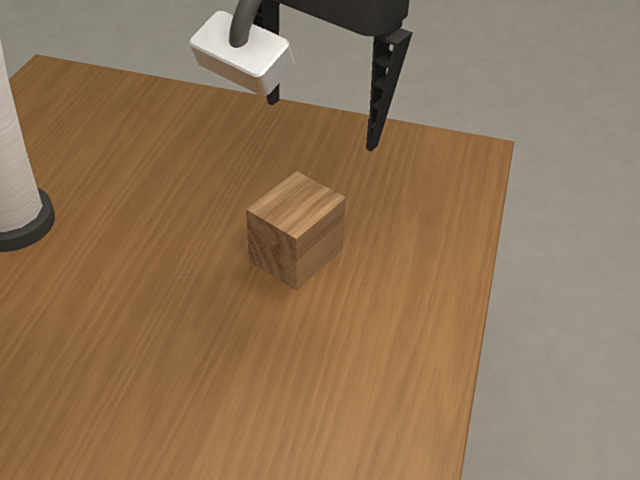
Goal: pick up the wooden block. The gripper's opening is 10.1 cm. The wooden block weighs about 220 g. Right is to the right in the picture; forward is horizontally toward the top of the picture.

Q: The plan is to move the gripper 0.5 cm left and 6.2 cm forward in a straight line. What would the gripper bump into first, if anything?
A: Nothing
